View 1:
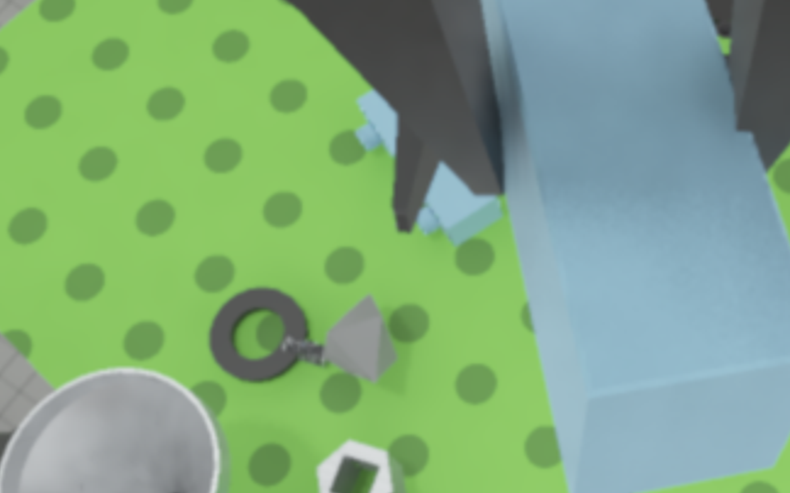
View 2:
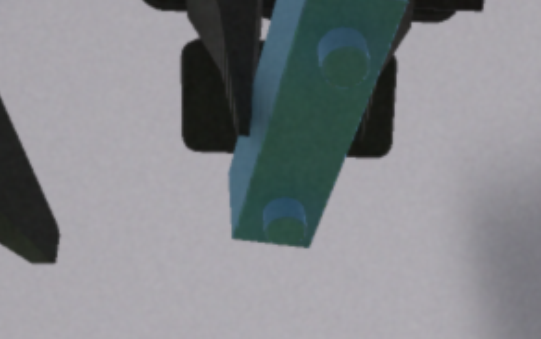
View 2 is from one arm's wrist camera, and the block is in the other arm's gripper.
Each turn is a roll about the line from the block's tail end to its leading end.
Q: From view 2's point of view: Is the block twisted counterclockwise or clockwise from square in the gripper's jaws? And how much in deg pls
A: 13 deg clockwise
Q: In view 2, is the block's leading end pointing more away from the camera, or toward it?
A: toward
